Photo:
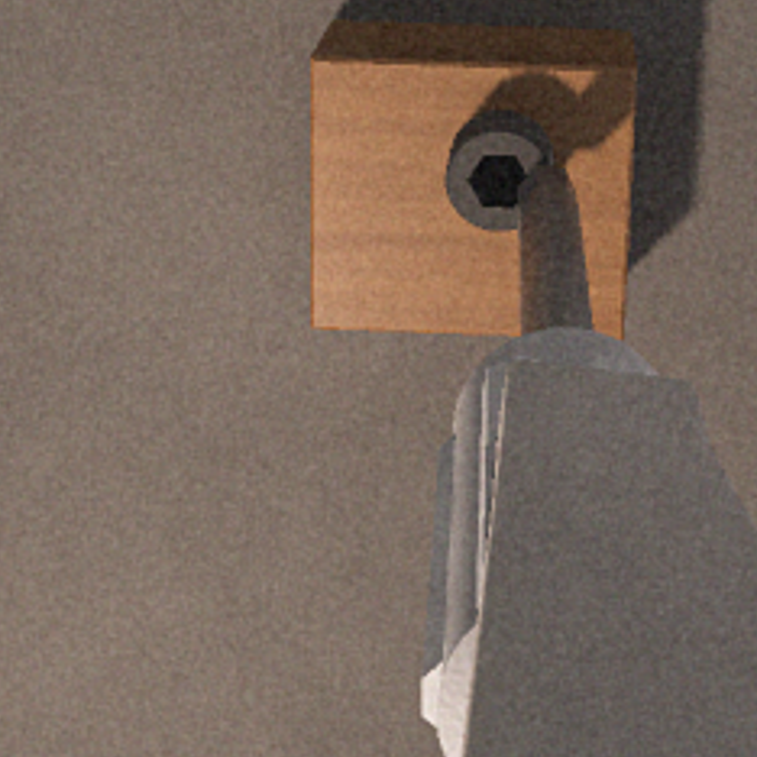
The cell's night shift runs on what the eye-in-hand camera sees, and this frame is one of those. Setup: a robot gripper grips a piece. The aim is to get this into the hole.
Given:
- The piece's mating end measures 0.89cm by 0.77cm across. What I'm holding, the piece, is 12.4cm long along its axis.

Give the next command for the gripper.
Tilt the piece's tail end 2° left, pivoting on its tip. Turn it 6° counterclockwise, as seen from its tail end. Shift the piece 7 mm left and 1 mm toward the camera. Then slide it straight in.
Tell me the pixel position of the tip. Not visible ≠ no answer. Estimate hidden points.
x=547, y=189
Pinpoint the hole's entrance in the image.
x=499, y=181
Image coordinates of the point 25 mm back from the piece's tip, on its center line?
x=551, y=254
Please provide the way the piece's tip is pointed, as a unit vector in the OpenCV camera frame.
[-0.04, -0.25, 0.97]
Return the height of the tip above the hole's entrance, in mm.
0
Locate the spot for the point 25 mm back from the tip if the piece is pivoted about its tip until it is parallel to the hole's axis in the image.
x=544, y=249
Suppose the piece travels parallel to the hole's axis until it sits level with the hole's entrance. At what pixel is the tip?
x=547, y=189
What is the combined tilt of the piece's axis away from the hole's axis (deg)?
2
